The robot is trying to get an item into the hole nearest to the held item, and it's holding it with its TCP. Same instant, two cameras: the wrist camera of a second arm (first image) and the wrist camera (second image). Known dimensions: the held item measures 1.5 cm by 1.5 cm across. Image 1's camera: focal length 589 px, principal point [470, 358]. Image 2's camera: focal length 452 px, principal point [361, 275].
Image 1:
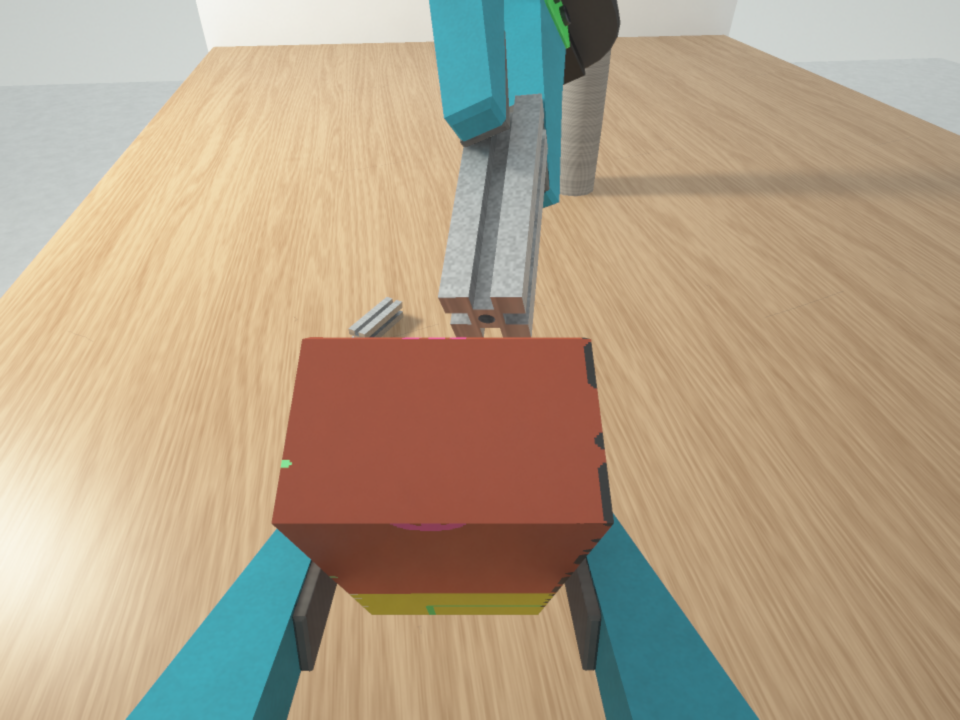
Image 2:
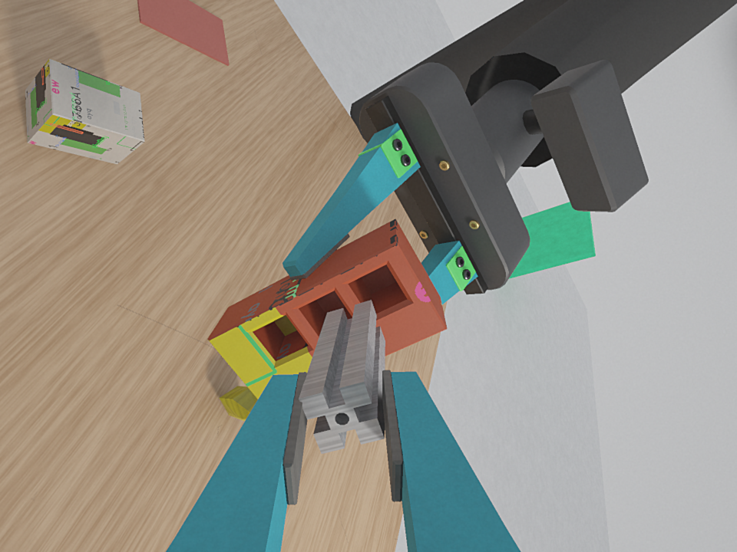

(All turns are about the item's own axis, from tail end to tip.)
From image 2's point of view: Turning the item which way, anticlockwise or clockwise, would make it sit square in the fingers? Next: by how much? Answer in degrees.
17° clockwise
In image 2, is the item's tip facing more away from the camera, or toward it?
away
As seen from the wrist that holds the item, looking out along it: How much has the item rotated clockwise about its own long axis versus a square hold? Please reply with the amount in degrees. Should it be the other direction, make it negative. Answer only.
-17
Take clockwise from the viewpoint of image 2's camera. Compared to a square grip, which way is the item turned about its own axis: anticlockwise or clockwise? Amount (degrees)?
17° anticlockwise
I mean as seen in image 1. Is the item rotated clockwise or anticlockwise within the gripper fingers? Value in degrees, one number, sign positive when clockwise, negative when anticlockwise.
17
